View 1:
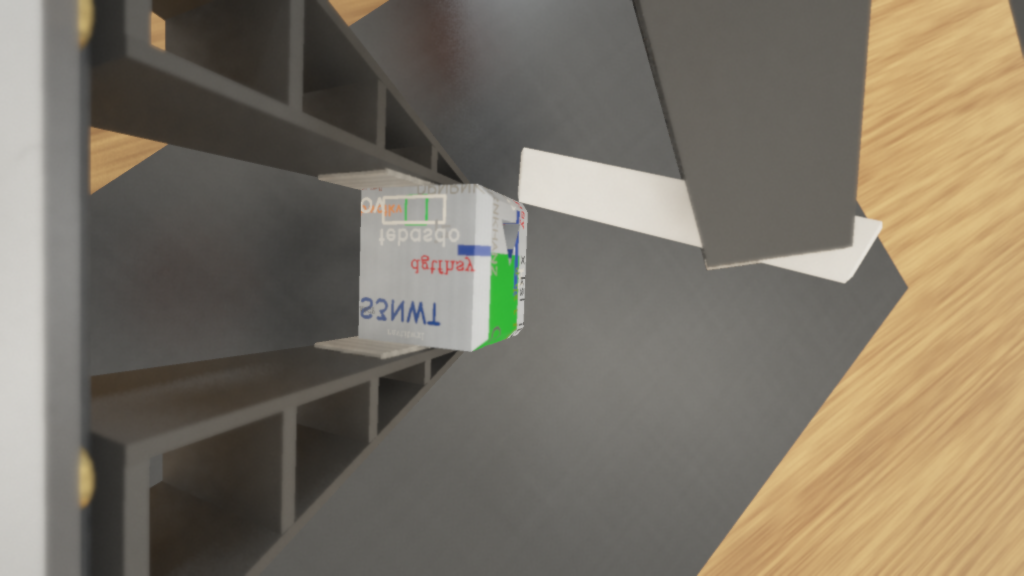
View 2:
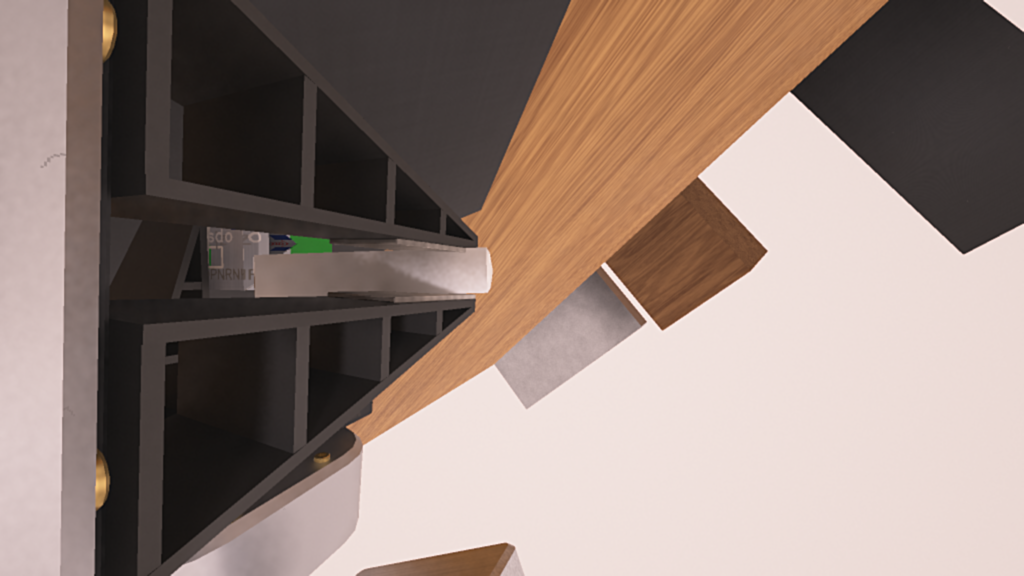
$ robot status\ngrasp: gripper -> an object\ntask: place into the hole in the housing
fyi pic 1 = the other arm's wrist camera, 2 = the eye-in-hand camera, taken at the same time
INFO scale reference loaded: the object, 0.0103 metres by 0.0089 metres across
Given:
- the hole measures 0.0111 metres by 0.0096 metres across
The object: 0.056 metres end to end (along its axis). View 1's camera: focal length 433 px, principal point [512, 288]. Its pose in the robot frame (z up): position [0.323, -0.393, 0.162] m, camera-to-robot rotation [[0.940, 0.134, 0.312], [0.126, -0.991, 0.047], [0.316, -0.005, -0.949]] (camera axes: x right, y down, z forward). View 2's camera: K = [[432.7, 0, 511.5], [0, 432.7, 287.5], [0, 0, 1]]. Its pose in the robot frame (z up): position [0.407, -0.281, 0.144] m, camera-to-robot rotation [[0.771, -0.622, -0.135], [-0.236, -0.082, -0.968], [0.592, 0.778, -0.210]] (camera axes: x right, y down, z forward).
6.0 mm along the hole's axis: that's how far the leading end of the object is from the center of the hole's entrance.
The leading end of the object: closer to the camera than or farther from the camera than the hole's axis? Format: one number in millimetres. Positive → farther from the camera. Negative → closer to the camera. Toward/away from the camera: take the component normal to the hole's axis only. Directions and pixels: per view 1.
-7.4
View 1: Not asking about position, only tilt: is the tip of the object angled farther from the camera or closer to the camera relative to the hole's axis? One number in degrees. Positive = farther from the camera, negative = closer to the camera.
0
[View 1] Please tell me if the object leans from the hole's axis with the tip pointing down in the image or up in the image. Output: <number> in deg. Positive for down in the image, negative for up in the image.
-14
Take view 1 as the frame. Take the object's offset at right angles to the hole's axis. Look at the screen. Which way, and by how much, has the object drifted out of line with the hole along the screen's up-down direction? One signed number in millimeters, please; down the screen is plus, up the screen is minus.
-13.1 mm
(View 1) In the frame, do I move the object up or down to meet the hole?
down
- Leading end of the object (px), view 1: [524, 170]
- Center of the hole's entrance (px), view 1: [511, 236]
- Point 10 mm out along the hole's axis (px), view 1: [555, 237]
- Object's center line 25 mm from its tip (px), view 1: [657, 200]
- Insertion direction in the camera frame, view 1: [-0.93, -0.05, 0.37]
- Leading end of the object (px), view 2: [260, 277]
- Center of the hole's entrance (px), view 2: [279, 242]
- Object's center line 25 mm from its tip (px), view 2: [362, 274]
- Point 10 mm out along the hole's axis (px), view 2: [309, 241]
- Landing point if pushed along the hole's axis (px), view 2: [240, 277]
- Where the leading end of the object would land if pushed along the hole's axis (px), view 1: [496, 171]
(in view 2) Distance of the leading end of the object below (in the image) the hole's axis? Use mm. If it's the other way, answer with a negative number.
8.9
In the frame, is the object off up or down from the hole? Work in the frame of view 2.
down
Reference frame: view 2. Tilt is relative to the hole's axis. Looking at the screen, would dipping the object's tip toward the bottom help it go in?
No
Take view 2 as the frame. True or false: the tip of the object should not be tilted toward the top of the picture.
False
